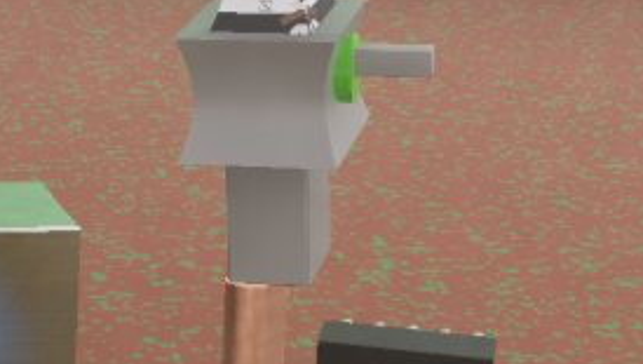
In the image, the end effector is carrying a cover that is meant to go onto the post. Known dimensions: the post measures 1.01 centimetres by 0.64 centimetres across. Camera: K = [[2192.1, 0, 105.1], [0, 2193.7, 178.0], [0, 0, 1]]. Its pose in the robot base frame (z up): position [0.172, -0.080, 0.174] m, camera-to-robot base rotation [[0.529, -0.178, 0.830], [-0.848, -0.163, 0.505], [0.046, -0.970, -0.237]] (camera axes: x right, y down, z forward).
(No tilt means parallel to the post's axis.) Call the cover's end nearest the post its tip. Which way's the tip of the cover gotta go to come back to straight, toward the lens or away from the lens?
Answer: Toward
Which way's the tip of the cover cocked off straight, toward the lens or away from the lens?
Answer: Away
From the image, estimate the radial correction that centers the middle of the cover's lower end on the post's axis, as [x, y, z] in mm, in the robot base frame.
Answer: [7.0, 6.6, 0.0]
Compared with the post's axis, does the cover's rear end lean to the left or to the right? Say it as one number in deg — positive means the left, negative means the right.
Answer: 5
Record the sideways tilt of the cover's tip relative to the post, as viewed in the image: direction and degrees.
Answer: Right, 5°
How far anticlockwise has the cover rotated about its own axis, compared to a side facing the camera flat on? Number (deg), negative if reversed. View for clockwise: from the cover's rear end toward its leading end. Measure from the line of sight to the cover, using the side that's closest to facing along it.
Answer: -12
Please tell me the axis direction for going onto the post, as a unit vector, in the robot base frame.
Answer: [0.00, 0.00, -1.00]
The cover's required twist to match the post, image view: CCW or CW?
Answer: CW
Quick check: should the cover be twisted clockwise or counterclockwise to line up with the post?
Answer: clockwise
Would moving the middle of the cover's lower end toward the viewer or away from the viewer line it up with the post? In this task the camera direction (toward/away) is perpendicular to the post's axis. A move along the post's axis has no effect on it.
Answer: Away
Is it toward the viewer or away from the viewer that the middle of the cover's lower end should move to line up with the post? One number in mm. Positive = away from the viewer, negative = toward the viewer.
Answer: 9.2
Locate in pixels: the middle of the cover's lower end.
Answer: (280, 266)
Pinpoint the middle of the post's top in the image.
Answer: (257, 277)
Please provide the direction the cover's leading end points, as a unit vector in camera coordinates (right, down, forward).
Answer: [0.05, 0.95, 0.30]
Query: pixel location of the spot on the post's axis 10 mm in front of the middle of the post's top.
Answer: (262, 202)
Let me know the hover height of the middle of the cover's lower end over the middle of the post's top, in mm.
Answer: 4.3 mm
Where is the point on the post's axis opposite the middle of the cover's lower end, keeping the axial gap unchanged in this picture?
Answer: (259, 245)
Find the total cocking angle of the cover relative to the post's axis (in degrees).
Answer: 7°
